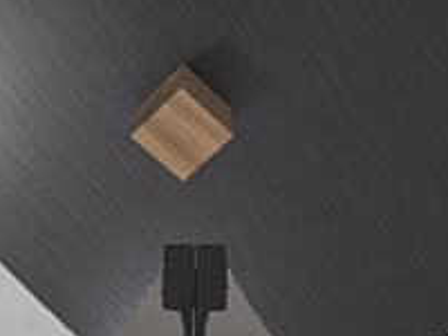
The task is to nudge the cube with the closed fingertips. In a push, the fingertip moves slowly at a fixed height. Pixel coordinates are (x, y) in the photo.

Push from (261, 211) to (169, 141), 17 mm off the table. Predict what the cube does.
It slides, and turns clockwise by about 45° (seen from above).
